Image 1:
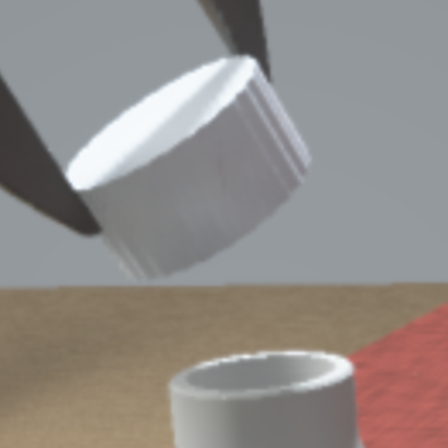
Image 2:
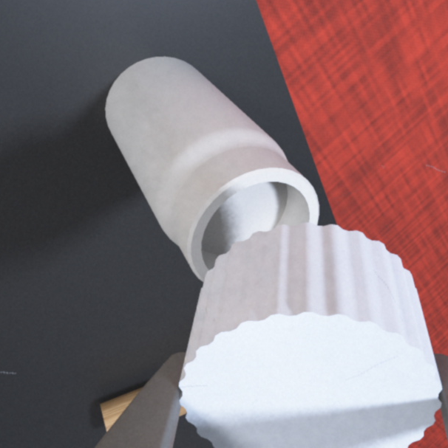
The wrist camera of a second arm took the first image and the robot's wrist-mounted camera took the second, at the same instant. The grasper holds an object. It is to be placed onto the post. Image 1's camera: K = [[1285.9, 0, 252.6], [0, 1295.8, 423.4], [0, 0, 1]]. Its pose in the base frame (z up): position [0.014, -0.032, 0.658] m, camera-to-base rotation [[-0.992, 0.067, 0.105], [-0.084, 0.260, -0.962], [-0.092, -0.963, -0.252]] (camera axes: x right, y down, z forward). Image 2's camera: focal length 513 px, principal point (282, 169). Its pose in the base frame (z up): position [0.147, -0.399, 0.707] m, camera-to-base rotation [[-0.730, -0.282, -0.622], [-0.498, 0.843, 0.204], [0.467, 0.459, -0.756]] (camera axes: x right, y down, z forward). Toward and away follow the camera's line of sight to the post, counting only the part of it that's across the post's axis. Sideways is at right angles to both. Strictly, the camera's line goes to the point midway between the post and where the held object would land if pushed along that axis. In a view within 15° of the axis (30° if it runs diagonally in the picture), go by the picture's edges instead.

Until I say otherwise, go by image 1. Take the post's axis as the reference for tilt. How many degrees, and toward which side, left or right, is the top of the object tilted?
26 degrees, left
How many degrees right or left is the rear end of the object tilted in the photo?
26° left.
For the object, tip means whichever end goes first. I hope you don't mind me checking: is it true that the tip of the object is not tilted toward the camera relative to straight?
Yes
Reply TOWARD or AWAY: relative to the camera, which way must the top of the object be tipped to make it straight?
AWAY
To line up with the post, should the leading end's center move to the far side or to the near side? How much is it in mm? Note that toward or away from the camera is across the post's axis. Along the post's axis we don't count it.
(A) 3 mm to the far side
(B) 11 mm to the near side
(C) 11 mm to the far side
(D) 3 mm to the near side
D
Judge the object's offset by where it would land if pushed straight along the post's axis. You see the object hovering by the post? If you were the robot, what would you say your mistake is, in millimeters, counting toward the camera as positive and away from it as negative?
-3 mm
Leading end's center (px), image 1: (214, 211)
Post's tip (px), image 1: (260, 371)
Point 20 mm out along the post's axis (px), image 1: (253, 292)
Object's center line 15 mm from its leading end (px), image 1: (182, 160)
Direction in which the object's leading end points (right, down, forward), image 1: [0.51, 0.74, 0.45]
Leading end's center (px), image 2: (307, 308)
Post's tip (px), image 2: (258, 233)
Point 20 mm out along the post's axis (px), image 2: (287, 272)
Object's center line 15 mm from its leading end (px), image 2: (308, 358)
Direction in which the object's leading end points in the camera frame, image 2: [0.03, -0.53, 0.85]
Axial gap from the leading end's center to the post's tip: 40 mm
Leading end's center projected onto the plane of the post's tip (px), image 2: (242, 222)
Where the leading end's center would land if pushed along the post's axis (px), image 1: (230, 371)
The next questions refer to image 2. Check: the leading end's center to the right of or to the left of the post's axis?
Left
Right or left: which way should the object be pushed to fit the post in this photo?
It should be pushed to the right.
